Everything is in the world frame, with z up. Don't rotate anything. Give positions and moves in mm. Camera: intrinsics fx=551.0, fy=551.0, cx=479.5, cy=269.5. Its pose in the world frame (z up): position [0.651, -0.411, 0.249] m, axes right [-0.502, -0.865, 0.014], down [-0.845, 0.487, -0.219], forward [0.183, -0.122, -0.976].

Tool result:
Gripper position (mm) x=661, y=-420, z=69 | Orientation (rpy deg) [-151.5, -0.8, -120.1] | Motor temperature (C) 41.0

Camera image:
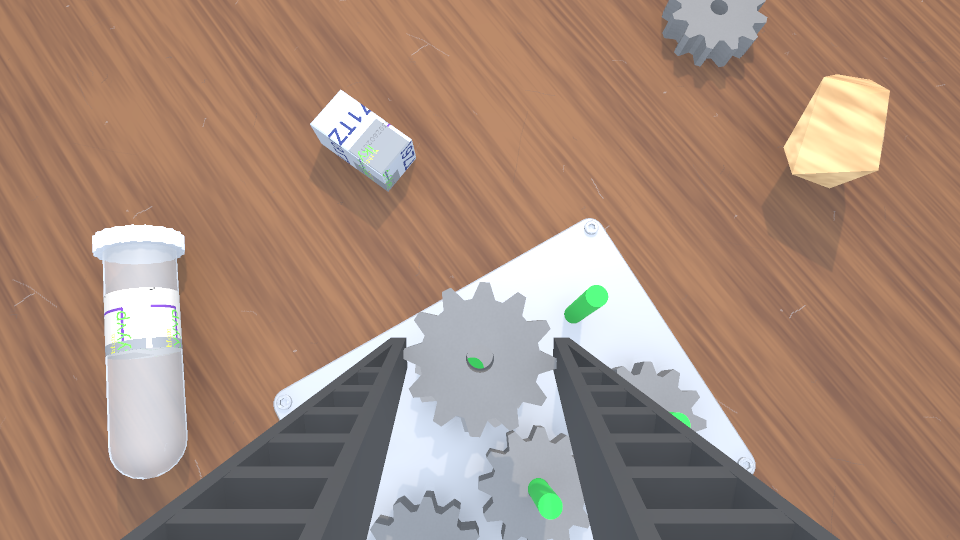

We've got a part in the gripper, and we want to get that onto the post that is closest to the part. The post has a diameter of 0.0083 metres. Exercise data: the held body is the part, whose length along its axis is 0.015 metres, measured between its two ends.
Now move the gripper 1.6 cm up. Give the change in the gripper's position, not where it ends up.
x=0, y=0, z=16
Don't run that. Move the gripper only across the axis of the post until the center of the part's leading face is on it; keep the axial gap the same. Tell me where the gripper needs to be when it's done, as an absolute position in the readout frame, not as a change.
x=659, y=-416, z=69
